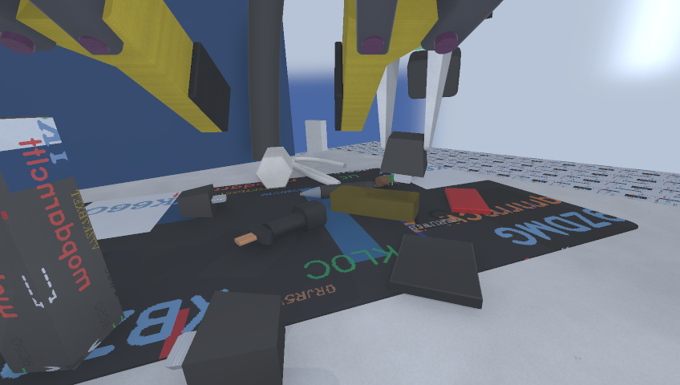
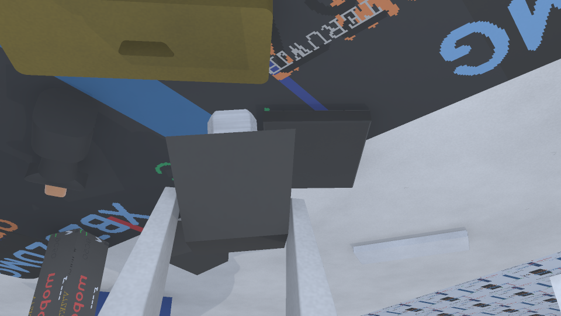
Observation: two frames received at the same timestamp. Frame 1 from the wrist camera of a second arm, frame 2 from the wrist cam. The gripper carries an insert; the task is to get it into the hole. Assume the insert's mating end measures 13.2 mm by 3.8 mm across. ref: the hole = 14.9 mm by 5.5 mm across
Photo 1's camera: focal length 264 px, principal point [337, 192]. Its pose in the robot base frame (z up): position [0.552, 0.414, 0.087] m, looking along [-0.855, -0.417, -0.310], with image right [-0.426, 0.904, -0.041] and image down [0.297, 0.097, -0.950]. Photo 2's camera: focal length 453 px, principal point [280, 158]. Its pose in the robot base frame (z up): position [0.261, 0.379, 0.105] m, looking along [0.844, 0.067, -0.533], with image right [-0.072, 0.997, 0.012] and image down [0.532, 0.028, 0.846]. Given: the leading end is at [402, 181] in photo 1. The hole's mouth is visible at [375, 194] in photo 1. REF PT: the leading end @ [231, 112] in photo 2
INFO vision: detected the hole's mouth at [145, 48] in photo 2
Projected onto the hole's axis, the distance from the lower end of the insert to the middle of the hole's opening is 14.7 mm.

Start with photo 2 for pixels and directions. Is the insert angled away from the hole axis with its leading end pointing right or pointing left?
left

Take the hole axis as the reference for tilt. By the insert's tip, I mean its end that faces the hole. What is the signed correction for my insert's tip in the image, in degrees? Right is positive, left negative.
7°

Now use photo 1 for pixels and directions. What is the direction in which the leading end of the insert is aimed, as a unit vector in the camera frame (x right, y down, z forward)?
[0.03, 0.87, 0.49]

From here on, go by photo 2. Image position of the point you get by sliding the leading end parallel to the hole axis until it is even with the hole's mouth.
[233, 71]

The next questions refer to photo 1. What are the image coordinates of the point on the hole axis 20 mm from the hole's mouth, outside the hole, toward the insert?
[375, 170]

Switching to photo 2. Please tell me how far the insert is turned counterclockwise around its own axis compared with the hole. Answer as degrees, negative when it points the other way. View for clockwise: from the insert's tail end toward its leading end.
2

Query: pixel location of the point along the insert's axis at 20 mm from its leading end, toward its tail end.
[235, 183]

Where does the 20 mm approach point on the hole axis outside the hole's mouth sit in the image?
[133, 107]

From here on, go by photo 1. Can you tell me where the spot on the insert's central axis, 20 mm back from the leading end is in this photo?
[405, 156]

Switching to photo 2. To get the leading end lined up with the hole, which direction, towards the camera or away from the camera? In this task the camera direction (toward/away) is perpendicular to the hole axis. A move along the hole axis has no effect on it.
towards

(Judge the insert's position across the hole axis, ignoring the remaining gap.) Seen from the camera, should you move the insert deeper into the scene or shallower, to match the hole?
Shallower

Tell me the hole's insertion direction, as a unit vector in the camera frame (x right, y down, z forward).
[-0.01, -0.85, 0.53]

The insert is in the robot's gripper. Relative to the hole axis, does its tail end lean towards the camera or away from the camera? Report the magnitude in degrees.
away, 9°

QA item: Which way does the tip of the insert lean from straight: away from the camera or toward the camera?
The tip leans 9° toward the camera.

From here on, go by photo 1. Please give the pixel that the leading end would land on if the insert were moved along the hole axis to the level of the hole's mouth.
[401, 200]

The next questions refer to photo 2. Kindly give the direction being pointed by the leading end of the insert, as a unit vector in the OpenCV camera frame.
[-0.09, -0.92, 0.37]

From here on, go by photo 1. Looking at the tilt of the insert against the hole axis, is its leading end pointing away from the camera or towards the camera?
away

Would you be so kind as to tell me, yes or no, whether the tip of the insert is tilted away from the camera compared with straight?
Yes

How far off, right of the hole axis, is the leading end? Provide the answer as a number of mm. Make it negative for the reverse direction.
20.8
